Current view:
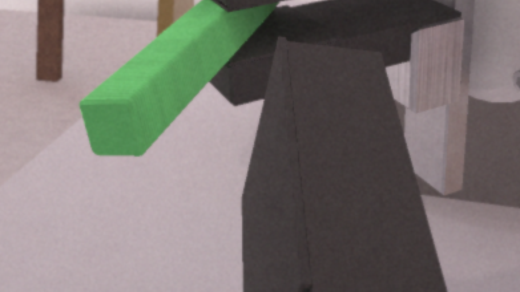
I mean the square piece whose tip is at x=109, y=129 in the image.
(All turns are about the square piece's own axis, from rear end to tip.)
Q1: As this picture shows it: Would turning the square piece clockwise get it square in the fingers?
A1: yes
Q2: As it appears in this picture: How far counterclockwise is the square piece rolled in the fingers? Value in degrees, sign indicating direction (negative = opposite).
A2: +10
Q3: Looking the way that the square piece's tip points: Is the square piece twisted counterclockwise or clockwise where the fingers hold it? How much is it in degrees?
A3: 10° clockwise
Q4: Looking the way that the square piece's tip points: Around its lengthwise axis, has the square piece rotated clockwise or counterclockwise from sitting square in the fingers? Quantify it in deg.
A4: 10° clockwise
